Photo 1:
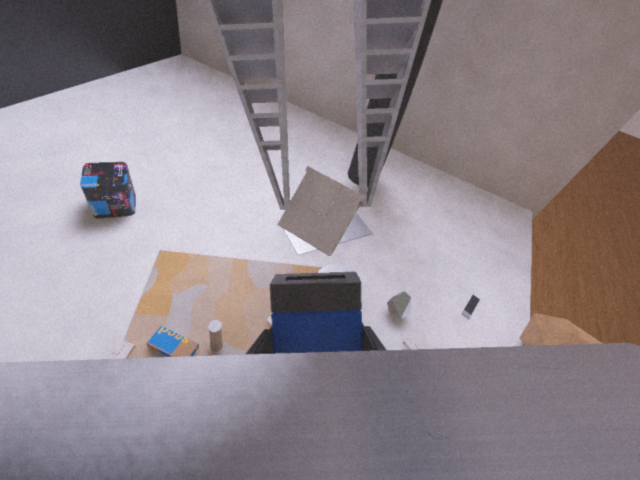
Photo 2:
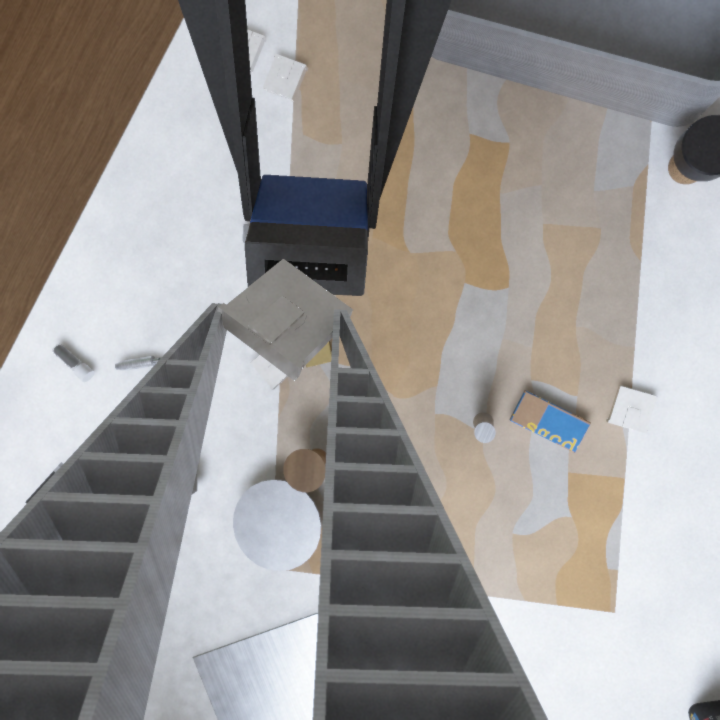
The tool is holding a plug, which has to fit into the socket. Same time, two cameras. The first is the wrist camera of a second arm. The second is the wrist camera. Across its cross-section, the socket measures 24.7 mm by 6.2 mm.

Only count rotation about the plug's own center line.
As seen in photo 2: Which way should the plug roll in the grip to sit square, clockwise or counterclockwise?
counterclockwise
